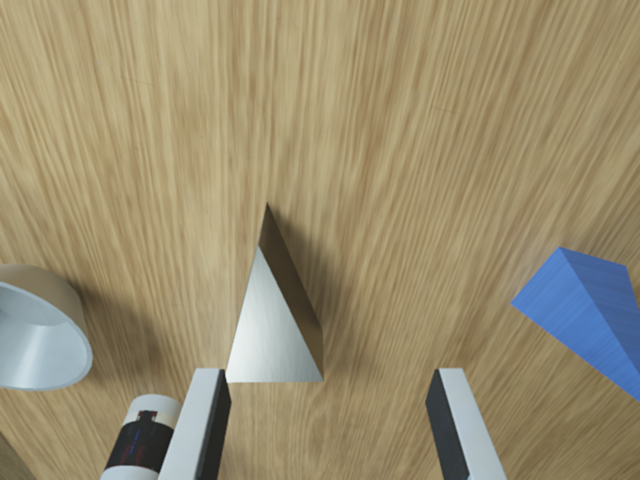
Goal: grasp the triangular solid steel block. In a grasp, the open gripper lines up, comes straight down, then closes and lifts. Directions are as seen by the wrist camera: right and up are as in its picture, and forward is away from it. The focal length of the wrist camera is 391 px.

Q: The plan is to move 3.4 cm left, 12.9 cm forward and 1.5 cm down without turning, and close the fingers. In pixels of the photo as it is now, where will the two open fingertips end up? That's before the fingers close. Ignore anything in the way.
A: [223, 336] and [327, 336]

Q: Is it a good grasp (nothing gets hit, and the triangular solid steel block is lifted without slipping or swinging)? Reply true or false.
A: false

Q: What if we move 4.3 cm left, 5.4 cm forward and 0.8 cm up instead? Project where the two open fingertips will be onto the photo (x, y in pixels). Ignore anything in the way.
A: [166, 328] and [311, 328]
